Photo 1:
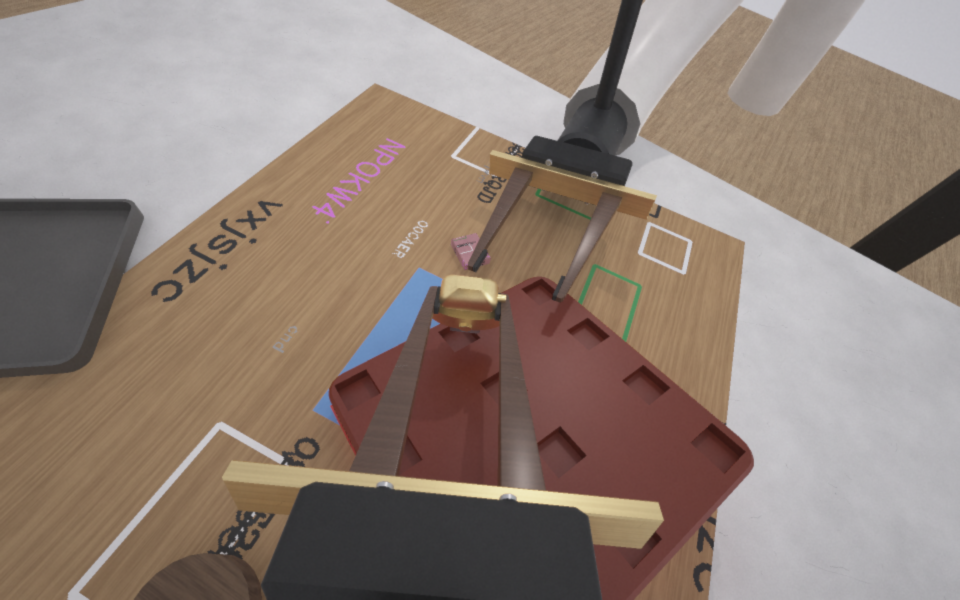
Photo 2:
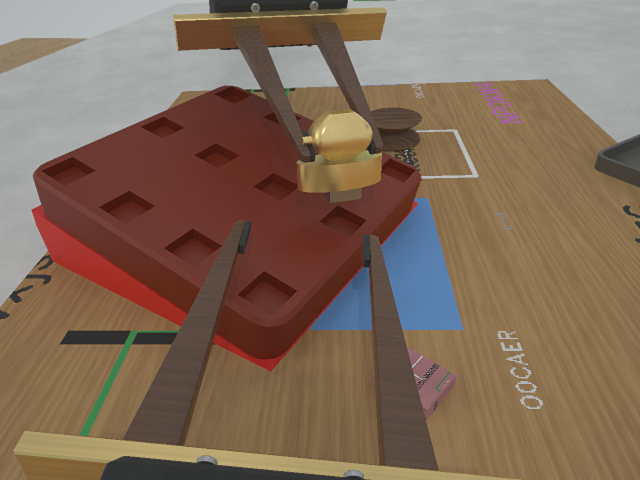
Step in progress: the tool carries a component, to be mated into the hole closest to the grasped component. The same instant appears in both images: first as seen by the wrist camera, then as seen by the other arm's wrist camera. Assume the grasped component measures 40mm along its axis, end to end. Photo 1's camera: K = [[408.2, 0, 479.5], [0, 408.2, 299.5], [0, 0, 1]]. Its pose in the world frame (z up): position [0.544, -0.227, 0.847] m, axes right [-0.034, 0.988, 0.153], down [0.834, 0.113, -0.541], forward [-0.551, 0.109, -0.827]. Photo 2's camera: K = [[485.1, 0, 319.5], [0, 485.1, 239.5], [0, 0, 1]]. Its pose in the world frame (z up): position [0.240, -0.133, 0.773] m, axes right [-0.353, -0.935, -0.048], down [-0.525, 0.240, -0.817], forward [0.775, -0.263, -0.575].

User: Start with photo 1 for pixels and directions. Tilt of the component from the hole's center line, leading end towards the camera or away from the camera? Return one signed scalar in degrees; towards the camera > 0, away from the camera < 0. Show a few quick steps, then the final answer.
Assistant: Leading end at (466, 319)
30 mm back along its center line: (469, 293)
If it were straight, that would be at (466, 279)
The difference has a component of 12.2 px towards the camera
At about 1.43 px/mm, that's 12.2 / 1.43 = 8.5 mm
Its tail end leans asin(8.5 / 30) = 16° that way, so its leading end points away from the camera
Answer: -16
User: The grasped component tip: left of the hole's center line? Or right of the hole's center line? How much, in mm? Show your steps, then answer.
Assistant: Leading end at (466, 319), hole at (459, 335)
Gap along the axis ≈ 15.7 mm
Pushed straight in, it lands at (466, 337)
Its miss has a component of 7.0 px right
Scale that way ≈ 1.74 px/mm
Offset = 7.0 / 1.74 = 4.0 mm
Answer: right, 4.0 mm
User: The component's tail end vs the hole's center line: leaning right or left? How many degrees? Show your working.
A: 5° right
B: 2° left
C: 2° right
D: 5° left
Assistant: Leading end at (466, 319)
30 mm back along its center line: (469, 293)
If it were straight, that would be at (466, 279)
The difference has a component of 2.7 px right
At about 2.05 px/mm, that's 2.7 / 2.05 = 1.3 mm
Its tail end leans asin(1.3 / 30) = 2° that way, so its leading end points left
Answer: C
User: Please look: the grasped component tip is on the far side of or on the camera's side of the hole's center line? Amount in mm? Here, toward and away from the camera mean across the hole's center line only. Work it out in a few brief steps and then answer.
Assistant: Photo 1: leading end at (466, 319), hole at (459, 335)
Photo 2: leading end at (339, 195), hole at (343, 220)
Let g be the gap along the axis, d the offset away from photo 1's camera, and s the offset to the right in photo 1
s ≈ 4.0 mm
In photo 1 it looks 8.4 mm out along the axis: 0.63 g + 0.78 d - 0.01 s = 8.4
In photo 2 it looks 11.7 mm out along the axis: 0.78 g - 0.52 d - 0.35 s = 11.7
Solving: g = 15.6 mm, d = -1.8 mm
Answer: camera's side, 1.8 mm
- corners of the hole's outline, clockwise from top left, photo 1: (437, 331), (463, 318), (480, 338), (454, 352)
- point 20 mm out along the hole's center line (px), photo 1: (458, 311)
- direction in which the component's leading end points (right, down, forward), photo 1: [-0.08, 0.46, 0.89]
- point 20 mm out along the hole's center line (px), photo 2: (350, 189)
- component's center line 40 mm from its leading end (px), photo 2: (340, 112)
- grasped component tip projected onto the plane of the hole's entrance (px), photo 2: (334, 219)
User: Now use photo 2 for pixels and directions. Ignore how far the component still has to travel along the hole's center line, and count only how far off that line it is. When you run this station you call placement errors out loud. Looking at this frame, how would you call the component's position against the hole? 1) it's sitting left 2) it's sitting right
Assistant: 1
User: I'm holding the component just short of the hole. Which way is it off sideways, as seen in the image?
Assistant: Left.
